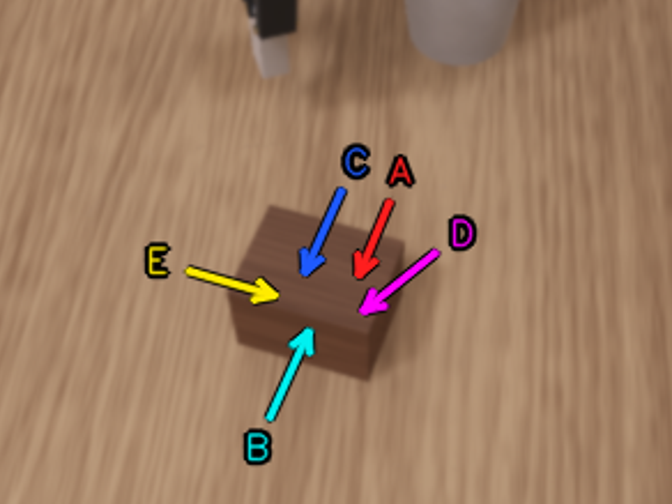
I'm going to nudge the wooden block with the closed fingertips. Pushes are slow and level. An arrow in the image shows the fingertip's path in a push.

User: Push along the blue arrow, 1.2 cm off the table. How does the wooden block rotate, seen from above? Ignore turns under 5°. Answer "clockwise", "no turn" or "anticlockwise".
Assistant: anticlockwise
